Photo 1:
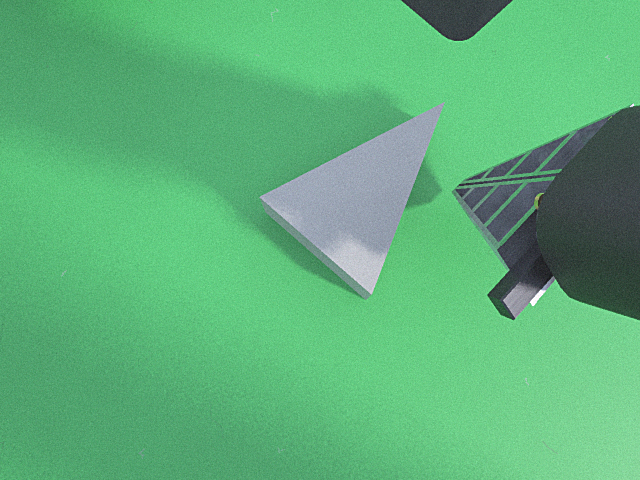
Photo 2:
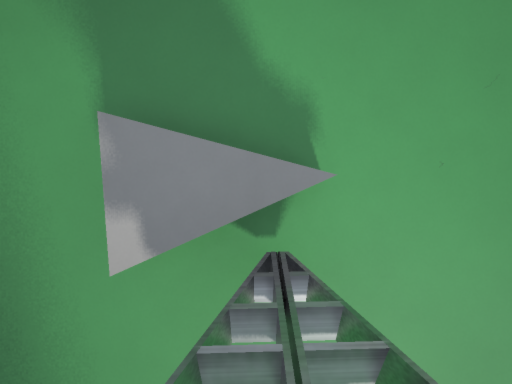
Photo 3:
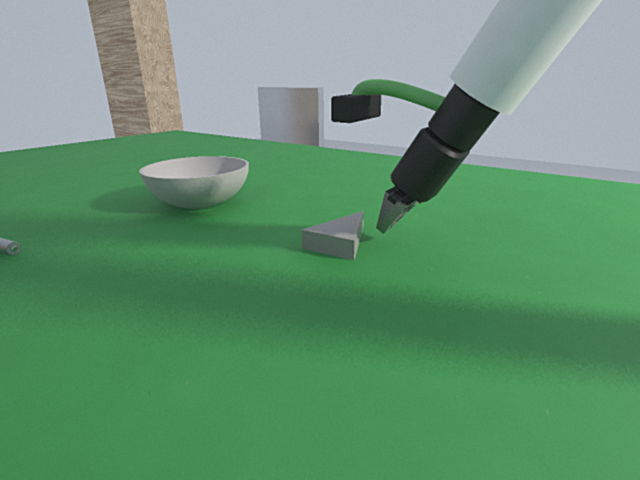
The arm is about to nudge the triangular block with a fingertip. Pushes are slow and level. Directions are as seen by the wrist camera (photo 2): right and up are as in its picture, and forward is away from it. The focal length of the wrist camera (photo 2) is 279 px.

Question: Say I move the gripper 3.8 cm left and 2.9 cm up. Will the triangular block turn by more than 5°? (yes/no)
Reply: no
